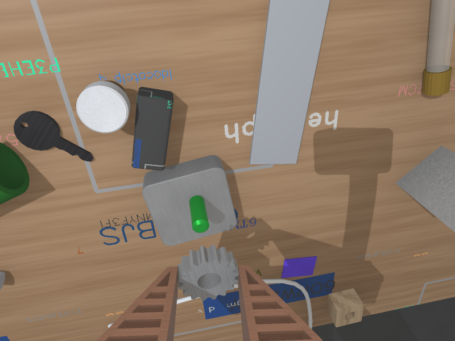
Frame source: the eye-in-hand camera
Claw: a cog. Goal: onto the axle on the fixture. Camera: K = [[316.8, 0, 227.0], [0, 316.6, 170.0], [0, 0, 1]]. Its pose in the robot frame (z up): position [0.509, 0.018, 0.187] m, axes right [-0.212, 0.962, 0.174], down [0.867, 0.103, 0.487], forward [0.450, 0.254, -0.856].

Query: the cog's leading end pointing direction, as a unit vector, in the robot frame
[-0.05, -0.01, -1.00]
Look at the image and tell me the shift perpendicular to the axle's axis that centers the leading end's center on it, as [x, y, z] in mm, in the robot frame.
[-0.7, -0.2, 0.0]
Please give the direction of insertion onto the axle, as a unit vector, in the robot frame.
[0.00, 0.00, -1.00]
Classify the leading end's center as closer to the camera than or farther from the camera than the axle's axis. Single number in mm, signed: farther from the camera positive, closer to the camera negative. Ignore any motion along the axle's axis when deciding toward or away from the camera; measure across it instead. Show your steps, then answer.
Leading end at [207, 265], axle at [201, 228]
Gap along the axis ≈ 28.0 mm
Pushed straight on, it lands at [201, 229]
Its miss has a component of 1.0 px farther from the camera
Scale that way ≈ 1.36 px/mm
Offset = 1.0 / 1.36 = 0.7 mm
Answer: +0.7
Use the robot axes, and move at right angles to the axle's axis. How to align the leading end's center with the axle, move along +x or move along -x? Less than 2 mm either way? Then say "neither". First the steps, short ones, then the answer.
Move right ≈ 0.0 mm, along [-0.29, 0.96, 0.00]
Move farther from the camera ≈ -0.7 mm, along [0.96, 0.29, 0.00]
x: 0.0 × -0.29 + -0.7 × 0.96 = -0.7 mm
Answer: neither
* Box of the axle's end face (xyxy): [195, 223, 206, 232]
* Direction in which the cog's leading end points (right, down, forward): [-0.17, -0.53, 0.83]
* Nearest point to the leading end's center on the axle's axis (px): [206, 264]
